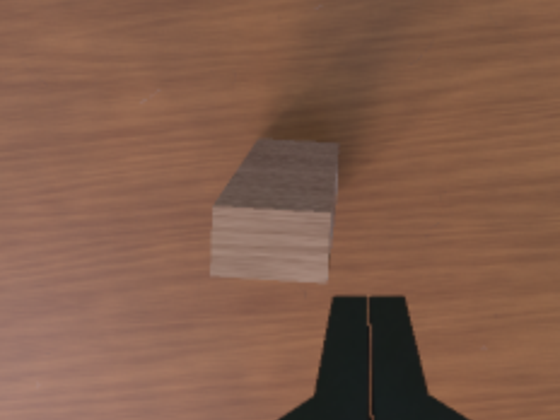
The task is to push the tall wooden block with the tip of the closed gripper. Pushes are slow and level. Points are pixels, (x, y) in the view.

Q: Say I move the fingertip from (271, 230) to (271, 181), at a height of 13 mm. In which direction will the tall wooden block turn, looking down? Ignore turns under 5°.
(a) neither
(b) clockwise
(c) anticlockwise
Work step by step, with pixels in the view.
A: In the view, it goes mostly up.
The center of mass is at (286, 198). Projected to the push's height, it's at (295, 172).
The push's line passes left of the center of mass.
Pushing up, left of the center of mass, turns it clockwise.
Answer: b
